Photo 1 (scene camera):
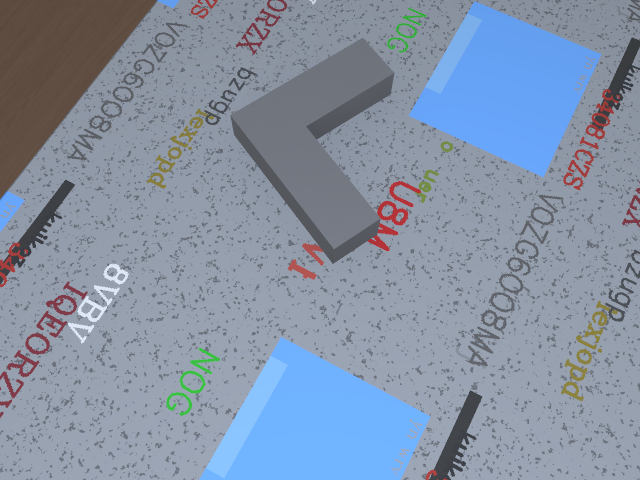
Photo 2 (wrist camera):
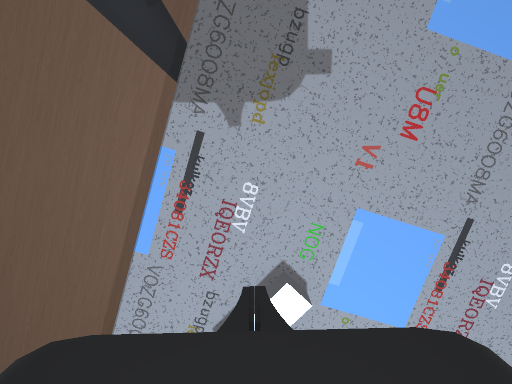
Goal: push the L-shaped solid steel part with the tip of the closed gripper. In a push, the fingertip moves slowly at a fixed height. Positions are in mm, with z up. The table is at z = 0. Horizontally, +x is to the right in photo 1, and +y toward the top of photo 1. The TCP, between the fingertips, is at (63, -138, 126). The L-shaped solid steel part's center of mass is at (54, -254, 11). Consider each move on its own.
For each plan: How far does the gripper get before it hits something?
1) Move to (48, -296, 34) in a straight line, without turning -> All the way
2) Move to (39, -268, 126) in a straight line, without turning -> All the way
